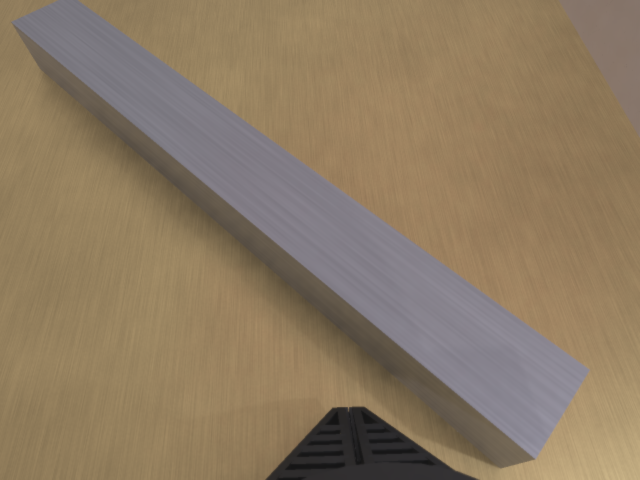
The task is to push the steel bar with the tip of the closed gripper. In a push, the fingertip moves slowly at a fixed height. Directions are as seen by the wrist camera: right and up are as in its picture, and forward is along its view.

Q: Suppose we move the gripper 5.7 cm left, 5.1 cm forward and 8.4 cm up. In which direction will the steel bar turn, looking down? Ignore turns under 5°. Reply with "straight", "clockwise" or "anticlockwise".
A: straight

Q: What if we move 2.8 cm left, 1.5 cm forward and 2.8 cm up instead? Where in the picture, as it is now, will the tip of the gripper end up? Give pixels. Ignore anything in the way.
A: (261, 310)

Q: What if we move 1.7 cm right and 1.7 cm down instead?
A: (405, 470)

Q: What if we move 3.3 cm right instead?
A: (461, 413)
